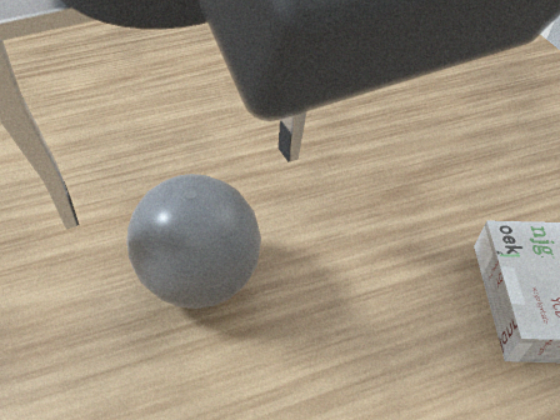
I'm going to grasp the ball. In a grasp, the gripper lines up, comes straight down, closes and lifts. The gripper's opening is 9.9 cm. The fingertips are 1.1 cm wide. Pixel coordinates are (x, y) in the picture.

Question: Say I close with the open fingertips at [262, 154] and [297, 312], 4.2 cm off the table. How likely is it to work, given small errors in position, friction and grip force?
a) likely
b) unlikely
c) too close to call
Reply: b
